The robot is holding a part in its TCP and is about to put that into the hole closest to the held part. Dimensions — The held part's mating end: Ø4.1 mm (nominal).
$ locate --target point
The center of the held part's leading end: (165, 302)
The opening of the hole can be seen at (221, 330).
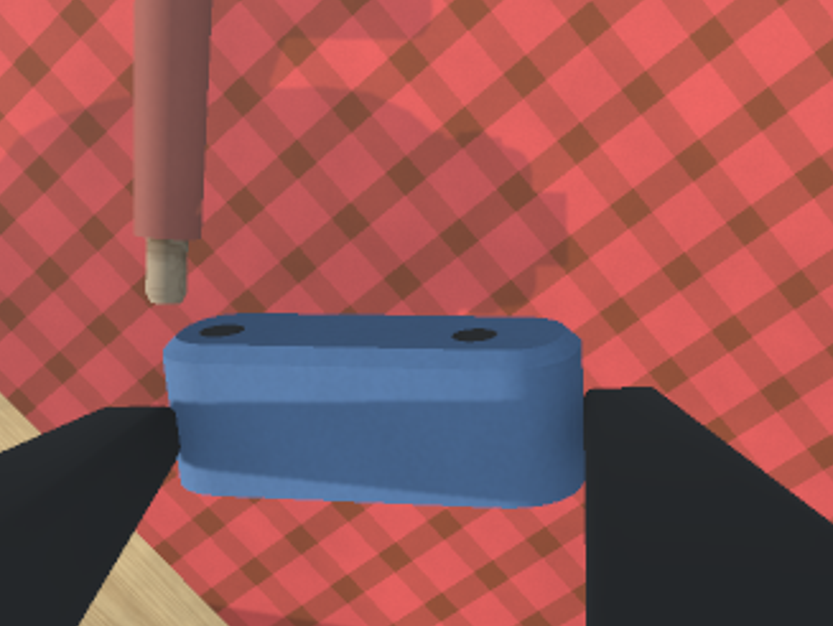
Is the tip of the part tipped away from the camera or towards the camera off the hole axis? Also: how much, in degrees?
6° towards

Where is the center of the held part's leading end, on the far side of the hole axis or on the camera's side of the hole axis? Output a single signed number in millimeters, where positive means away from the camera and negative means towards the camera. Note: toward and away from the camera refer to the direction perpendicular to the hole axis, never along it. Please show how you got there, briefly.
Tip at (165, 302), hole at (221, 330)
Gap along the axis ≈ 3.0 mm
Pushed straight in, it lands at (169, 330)
Its miss has a component of 6.5 px away from the camera
Scale that way ≈ 2.43 px/mm
Offset = 6.5 / 2.43 = 2.7 mm
Answer: 2.7

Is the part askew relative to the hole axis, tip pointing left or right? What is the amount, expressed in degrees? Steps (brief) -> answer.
Tip at (165, 302)
30 mm back along its center line: (173, 7)
If it were straight, that would be at (124, 5)
The difference has a component of 48.8 px right
At about 10.46 px/mm, that's 48.8 / 10.46 = 4.7 mm
Its back end leans asin(4.7 / 30) = 9° that way, so its tip points left
Answer: 9° left

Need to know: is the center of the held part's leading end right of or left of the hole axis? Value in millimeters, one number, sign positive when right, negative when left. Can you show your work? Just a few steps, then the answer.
Tip at (165, 302), hole at (221, 330)
Gap along the axis ≈ 3.0 mm
Pushed straight in, it lands at (169, 330)
Its miss has a component of 51.5 px left
Scale that way ≈ 9.84 px/mm
Offset = 51.5 / 9.84 = 5.2 mm
Answer: -5.2
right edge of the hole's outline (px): (244, 328)
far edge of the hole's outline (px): (220, 325)
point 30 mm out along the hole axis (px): (184, 35)
